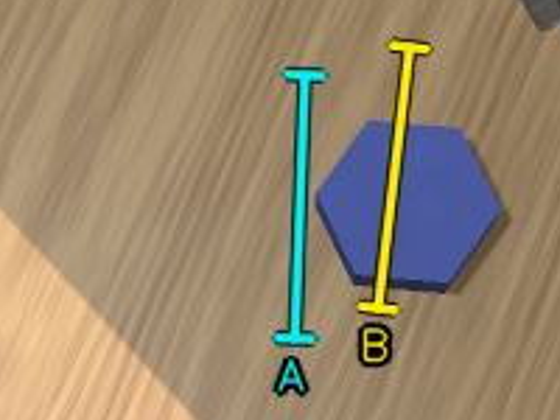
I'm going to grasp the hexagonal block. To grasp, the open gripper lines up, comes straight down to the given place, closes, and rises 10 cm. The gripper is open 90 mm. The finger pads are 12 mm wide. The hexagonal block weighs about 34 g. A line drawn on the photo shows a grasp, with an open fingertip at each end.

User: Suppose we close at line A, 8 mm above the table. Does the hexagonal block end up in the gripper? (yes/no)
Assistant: no
